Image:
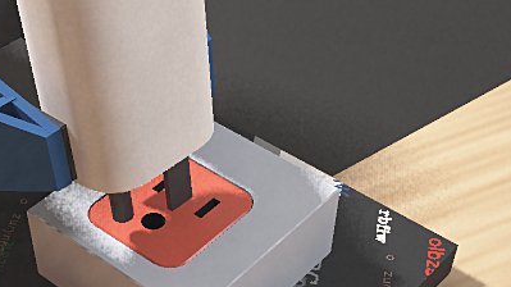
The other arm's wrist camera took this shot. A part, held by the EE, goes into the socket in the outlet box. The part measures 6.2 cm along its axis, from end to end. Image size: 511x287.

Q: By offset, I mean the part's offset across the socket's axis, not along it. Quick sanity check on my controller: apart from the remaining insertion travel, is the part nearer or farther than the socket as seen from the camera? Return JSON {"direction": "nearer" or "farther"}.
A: {"direction": "nearer"}
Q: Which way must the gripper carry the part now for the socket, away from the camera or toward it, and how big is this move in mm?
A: Away from the camera, 3.0 mm.
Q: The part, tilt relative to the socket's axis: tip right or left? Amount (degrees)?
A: Right, 4 degrees
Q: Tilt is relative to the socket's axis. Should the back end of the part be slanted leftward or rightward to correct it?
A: It should be slanted rightward.
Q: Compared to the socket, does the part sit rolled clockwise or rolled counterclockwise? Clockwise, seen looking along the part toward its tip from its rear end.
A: Clockwise
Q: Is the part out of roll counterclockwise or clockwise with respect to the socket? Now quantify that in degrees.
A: Clockwise, 4 degrees
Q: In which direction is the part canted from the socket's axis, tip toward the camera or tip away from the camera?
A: Toward
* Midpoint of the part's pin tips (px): [143, 204]
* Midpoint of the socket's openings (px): [170, 207]
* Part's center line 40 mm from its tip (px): [118, 37]
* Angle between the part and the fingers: 90 degrees
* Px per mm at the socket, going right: 4.5
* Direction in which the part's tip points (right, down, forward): [0.08, 0.68, 0.73]
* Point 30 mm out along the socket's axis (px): [167, 96]
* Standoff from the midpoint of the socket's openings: 4.1 mm
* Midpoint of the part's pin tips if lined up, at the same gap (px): [170, 193]
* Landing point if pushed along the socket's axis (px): [144, 217]
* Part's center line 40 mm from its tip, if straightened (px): [133, 45]
